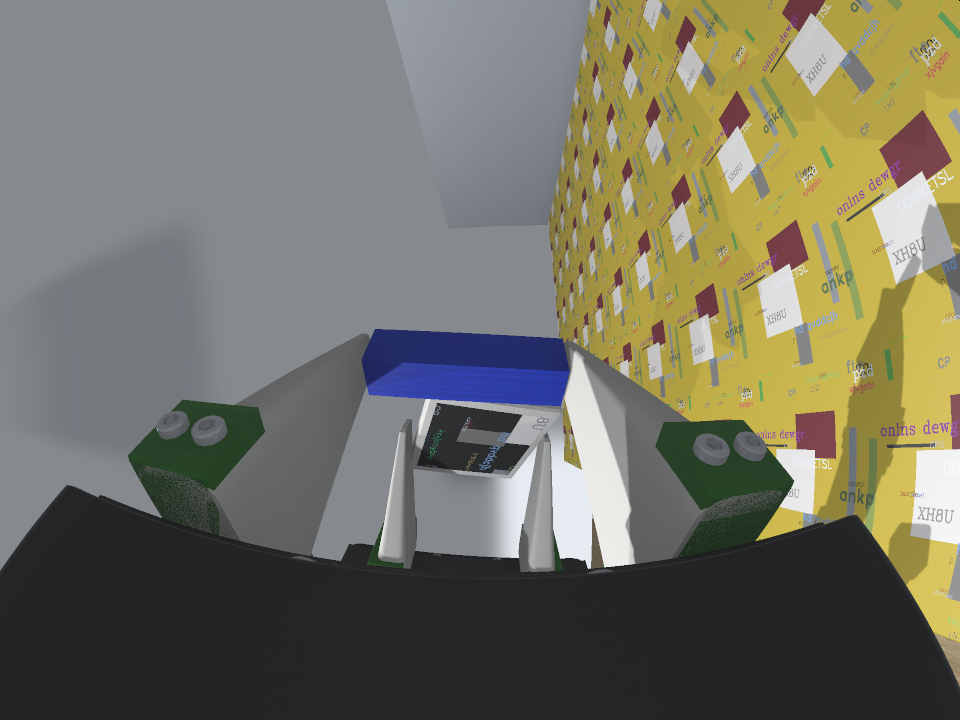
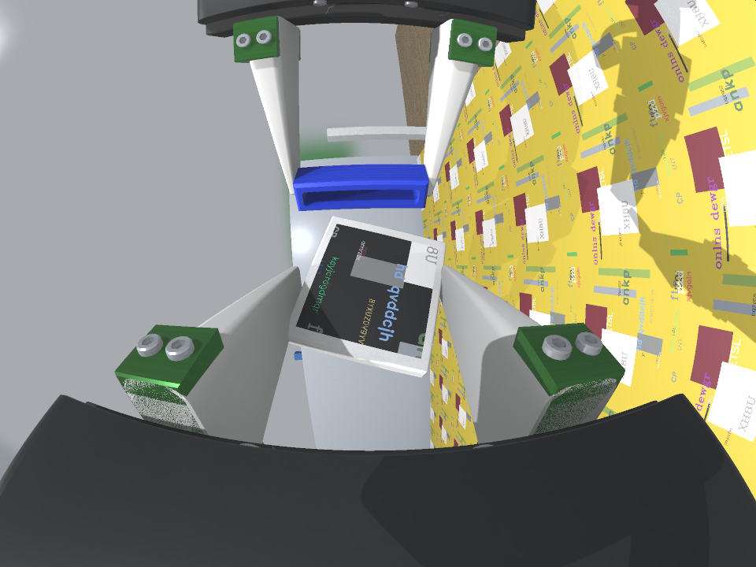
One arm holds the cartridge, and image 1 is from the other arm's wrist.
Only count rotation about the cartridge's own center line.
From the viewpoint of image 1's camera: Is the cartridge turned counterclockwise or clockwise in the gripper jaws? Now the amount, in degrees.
Counterclockwise, 5 degrees
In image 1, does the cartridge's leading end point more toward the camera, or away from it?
Toward
